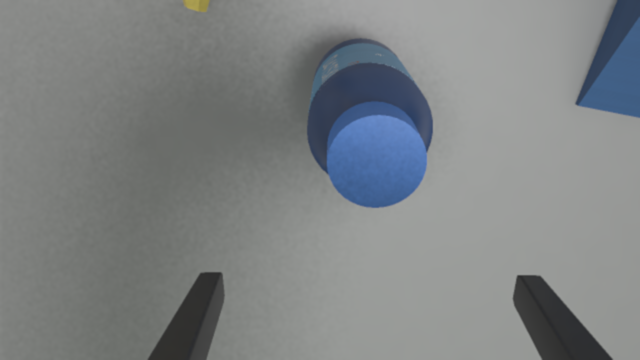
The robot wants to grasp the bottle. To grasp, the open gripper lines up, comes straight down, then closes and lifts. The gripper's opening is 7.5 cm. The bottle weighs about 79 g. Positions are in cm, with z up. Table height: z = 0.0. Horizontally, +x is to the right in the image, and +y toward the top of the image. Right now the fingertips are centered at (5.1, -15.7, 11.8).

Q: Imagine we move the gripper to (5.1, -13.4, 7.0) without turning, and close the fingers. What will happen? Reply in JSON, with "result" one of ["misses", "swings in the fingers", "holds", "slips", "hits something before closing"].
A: {"result": "holds"}

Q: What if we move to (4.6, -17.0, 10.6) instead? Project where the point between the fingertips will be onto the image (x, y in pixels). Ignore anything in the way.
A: (346, 298)

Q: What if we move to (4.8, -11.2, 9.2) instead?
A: (357, 89)
